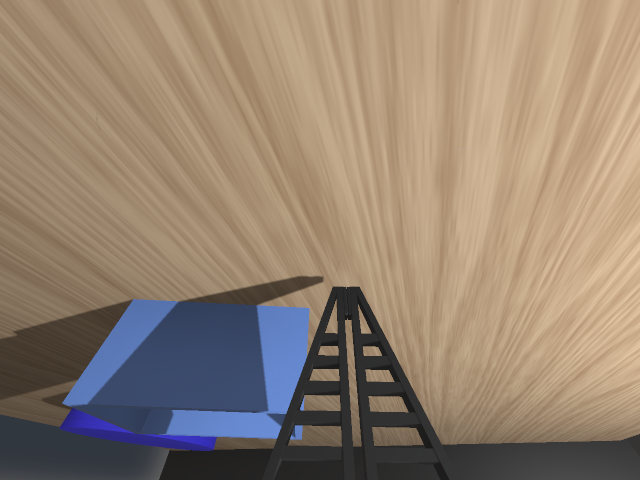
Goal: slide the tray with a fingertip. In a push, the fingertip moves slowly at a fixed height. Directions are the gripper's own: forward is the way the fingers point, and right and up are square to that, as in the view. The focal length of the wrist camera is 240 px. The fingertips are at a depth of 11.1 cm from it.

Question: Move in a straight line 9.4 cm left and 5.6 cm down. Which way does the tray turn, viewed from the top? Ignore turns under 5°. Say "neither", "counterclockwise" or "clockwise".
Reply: counterclockwise

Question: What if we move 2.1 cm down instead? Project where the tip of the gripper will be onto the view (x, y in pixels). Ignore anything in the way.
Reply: [343, 313]

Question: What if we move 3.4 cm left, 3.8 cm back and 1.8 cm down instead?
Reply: [263, 396]
